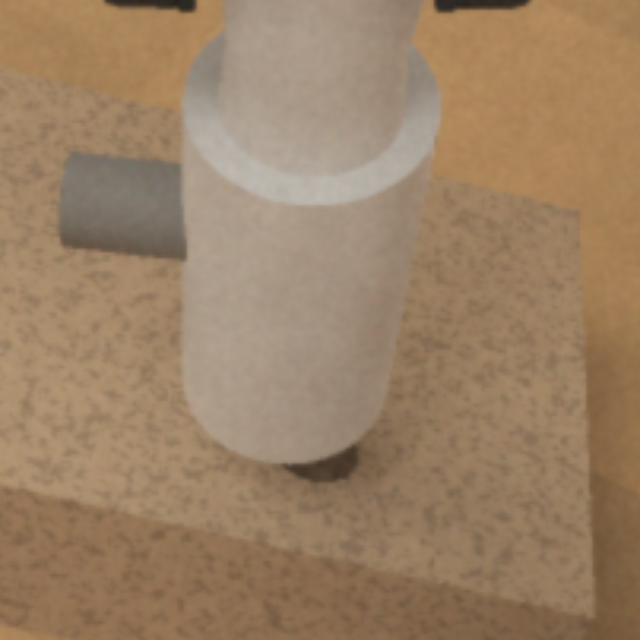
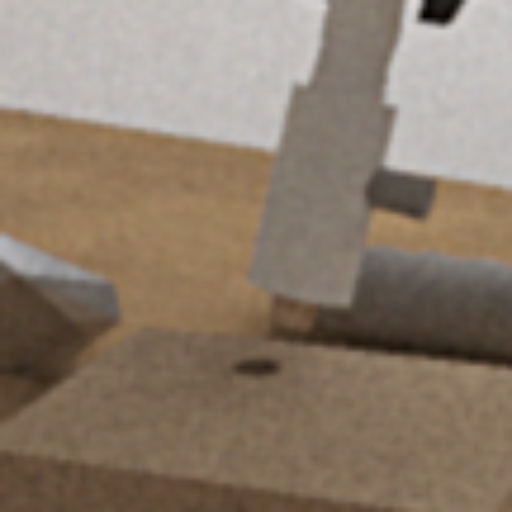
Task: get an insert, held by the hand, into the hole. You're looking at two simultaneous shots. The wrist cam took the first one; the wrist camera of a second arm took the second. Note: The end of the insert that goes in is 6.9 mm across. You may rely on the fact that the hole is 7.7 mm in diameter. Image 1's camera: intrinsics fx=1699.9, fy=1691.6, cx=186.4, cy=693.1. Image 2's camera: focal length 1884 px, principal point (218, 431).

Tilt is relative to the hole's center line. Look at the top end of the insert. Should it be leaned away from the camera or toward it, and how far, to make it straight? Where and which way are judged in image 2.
Toward the camera, 10.1 degrees
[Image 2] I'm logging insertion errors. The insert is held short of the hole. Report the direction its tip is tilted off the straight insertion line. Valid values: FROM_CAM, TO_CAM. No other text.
TO_CAM
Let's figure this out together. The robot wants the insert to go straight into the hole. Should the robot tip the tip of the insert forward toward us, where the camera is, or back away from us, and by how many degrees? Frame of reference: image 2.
Back away from us, 10.1 degrees.
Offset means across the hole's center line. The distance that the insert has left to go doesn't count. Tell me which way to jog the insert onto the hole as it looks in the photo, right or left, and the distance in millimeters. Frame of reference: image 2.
Left, 5.3 millimeters
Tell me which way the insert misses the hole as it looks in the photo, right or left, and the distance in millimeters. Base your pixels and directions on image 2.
Right, 5.3 millimeters
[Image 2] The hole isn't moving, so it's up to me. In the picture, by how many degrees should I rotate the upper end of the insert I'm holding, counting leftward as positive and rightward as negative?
14.0°
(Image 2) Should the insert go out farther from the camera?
No
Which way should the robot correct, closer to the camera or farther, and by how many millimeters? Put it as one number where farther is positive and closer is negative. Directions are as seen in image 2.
-1.4 mm
